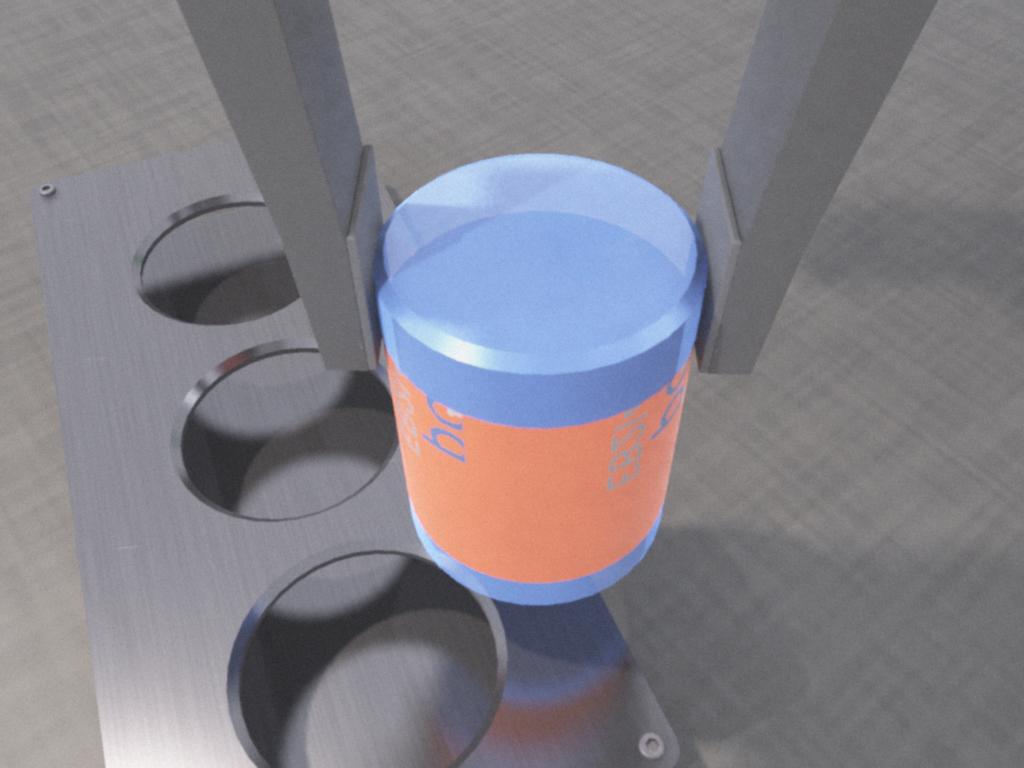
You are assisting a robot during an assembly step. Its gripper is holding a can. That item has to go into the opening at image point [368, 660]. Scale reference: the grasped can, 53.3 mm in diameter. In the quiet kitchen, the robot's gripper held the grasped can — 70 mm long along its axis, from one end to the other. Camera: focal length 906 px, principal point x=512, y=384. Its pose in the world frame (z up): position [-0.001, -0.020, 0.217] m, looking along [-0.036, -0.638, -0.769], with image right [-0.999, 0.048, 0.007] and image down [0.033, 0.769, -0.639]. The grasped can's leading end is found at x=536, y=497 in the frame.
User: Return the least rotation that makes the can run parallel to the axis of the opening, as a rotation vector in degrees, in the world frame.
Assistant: [-3, -1, 0]
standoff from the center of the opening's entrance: 19.0 mm
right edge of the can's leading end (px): x=648, y=485
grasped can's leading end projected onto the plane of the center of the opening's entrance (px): x=533, y=542
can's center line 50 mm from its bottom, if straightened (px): x=543, y=340
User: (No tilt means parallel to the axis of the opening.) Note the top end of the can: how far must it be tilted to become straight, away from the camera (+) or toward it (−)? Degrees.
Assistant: -3°
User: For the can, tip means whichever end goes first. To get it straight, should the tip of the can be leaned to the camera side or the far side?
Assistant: Lean it 3° to the far side.
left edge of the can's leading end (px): x=421, y=510
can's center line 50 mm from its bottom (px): x=538, y=331
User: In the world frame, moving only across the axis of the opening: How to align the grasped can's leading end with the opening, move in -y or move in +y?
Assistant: +y
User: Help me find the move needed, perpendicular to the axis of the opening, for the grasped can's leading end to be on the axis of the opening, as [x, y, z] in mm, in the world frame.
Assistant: [36.7, 26.6, 0.0]
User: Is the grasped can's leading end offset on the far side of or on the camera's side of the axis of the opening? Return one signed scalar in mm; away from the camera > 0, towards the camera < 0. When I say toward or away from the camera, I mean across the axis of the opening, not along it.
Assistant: 23.8
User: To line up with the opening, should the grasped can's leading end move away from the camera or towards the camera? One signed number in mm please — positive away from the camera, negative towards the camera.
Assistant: -23.8
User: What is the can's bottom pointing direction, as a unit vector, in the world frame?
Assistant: [-0.02, 0.04, -1.00]
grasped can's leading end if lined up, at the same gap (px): x=357, y=620
